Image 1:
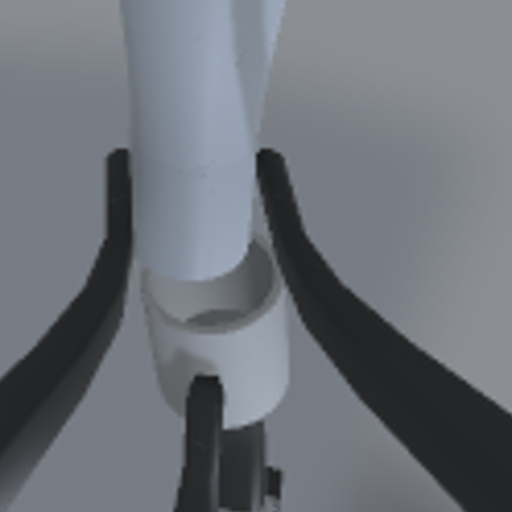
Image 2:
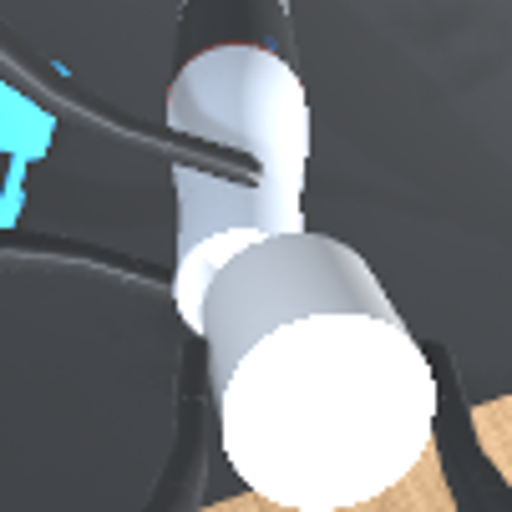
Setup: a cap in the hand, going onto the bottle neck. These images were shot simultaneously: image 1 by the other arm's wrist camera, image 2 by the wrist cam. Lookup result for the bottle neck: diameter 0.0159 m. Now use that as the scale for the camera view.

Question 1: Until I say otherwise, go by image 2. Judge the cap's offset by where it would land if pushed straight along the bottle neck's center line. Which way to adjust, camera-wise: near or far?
Far.
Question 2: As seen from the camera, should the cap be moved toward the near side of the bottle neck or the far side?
far
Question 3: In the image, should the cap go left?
Yes
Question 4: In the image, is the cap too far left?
No
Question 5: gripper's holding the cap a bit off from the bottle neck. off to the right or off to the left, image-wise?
to the right
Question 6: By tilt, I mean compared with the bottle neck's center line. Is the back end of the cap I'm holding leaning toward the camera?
Yes.
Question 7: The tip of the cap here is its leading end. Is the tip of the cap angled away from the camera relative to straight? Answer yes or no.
yes
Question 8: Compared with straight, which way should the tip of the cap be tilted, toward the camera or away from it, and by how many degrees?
Toward the camera, 6°
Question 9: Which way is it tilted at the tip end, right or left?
left
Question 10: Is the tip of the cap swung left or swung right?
It's swung left.
